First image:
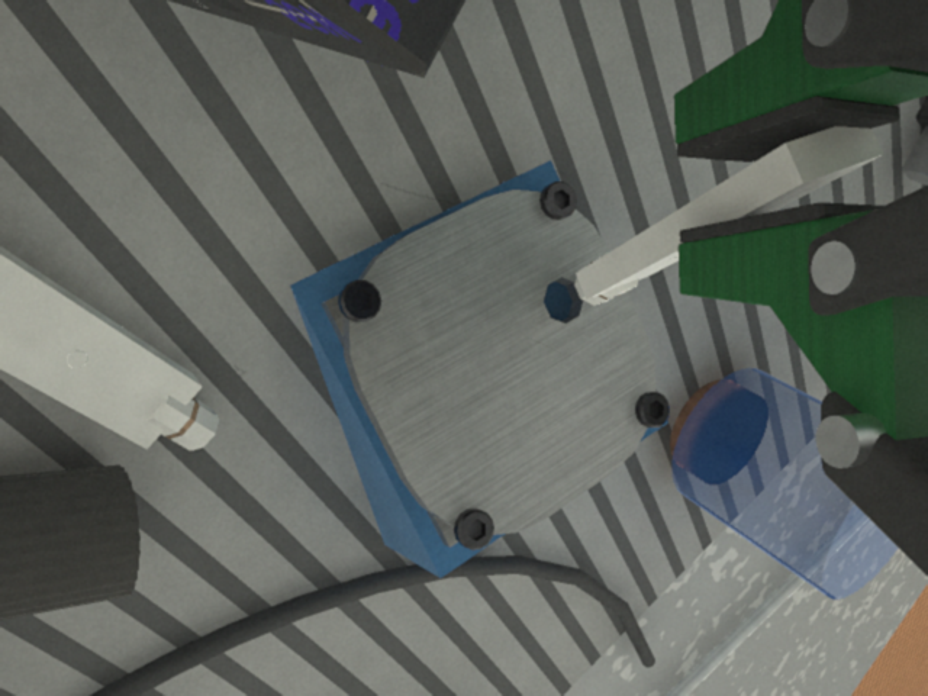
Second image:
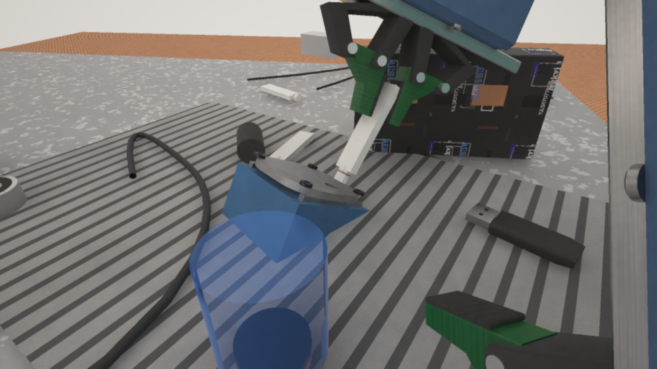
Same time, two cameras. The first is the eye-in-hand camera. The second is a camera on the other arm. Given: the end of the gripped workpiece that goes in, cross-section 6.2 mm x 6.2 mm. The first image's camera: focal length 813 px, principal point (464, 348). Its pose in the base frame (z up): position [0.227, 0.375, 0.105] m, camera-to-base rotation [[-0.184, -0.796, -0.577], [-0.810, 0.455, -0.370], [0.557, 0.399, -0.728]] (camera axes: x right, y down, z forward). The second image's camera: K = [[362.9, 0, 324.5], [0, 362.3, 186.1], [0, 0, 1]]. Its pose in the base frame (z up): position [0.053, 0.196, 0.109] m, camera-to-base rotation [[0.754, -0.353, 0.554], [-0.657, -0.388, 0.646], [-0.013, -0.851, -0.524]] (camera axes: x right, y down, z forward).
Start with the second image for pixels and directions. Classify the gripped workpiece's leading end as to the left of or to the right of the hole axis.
right

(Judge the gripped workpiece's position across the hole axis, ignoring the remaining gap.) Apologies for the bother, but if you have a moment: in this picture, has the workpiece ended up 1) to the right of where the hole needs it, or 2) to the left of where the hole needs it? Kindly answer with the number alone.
1

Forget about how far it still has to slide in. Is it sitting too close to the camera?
Yes

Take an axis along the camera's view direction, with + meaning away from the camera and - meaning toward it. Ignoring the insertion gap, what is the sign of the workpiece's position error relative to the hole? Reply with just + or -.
-

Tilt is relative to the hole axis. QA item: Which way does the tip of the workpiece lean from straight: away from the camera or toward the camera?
The tip leans 7.8° toward the camera.

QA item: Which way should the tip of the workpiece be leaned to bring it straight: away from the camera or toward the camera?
The tip should be leaned 7.8° away from the camera.

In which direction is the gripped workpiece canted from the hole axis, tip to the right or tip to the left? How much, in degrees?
6.4 deg left

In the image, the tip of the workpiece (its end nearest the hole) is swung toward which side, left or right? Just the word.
left
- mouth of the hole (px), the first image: (563, 300)
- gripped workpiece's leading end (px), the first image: (592, 285)
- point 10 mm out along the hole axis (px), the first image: (597, 294)
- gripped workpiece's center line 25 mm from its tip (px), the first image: (682, 235)
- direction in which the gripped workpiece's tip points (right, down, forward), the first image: [-0.32, 0.19, 0.93]
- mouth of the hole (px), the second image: (331, 185)
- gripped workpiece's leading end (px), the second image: (339, 181)
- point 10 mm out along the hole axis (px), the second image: (338, 167)
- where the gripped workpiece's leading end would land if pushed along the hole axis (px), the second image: (336, 188)
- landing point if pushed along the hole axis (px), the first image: (579, 288)
